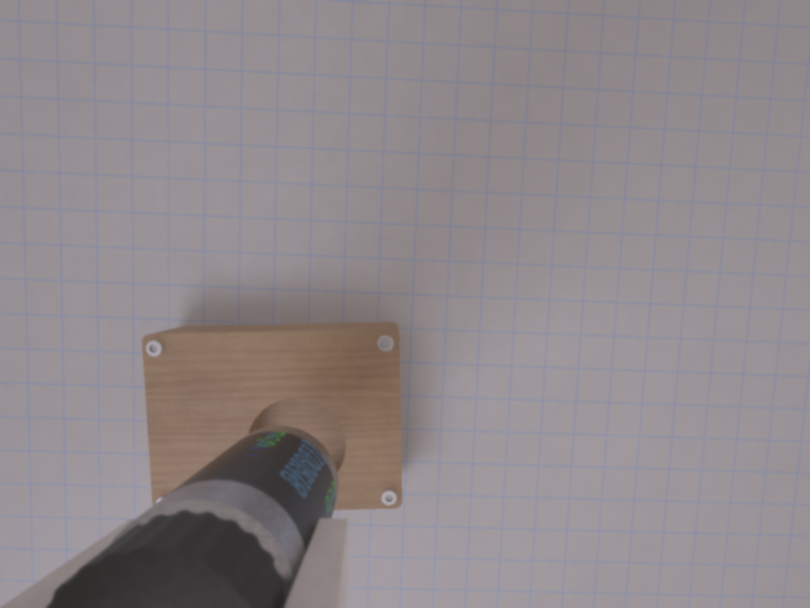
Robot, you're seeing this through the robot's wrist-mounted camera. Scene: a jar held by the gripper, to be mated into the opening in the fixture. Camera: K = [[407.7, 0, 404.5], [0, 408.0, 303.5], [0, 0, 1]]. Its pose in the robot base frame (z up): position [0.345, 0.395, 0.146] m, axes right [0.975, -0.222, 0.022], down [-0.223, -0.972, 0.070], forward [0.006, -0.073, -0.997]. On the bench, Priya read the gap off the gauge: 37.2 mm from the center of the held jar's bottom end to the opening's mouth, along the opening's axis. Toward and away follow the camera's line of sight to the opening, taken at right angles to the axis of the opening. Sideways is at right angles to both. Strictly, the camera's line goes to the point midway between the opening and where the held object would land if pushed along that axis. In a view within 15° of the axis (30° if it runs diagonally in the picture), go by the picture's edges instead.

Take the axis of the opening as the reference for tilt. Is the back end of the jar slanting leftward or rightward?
It slants leftward.

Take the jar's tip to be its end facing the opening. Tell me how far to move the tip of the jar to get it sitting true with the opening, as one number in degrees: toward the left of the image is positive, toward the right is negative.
4°
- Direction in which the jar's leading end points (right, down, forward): [-0.01, 0.04, 1.00]

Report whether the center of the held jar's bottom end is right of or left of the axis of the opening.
Right

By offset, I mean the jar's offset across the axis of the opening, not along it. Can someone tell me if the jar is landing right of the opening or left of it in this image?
It's landing right of it.
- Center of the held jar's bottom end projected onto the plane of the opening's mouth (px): (306, 437)

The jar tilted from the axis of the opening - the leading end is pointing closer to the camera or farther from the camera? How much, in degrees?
5 deg farther

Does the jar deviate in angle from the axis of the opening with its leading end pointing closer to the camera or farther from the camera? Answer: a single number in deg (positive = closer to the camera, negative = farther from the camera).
-5
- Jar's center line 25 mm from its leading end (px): (251, 523)

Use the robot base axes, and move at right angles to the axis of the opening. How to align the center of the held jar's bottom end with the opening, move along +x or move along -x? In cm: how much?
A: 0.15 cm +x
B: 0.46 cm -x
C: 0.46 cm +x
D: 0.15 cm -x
B
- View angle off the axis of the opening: 26 deg

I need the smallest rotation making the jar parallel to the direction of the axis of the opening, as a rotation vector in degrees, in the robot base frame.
[6, -1, 0]
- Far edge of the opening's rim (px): (272, 487)
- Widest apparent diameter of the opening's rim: 99 px
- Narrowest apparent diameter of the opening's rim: 95 px
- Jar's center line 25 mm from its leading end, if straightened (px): (252, 534)
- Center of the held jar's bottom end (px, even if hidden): (280, 484)

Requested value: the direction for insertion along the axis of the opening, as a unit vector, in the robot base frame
[0.00, 0.00, -1.00]

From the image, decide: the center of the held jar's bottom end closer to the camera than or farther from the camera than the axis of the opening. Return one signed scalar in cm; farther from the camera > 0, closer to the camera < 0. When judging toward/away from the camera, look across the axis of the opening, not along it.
-0.51
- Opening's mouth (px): (296, 446)

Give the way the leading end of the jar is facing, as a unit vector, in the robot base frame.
[-0.01, -0.11, -0.99]

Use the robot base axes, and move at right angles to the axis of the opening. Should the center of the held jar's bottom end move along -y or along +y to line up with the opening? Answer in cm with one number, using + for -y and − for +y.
0.26
